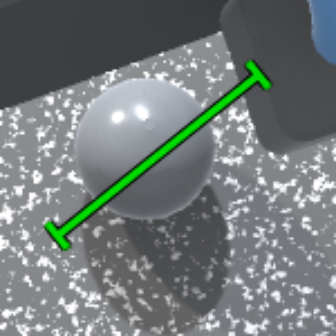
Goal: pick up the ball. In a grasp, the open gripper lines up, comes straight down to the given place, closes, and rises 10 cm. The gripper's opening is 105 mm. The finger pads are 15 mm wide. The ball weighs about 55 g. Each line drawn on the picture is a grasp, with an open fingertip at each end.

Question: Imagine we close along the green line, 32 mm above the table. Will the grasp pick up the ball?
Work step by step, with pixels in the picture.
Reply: Open fingertips: [57, 235] and [258, 75]
Way in: clear.
The fingers overlap it by 24 mm from their tips.
Width at the pads: 54 mm
Once gripped, the pads press on it about 10° from head-on.
Weight: about 55 g
Center of mass: [144, 149], 6 mm horizontally from the middle of where it's gripped
The pads can hold that.
Answer: Yes
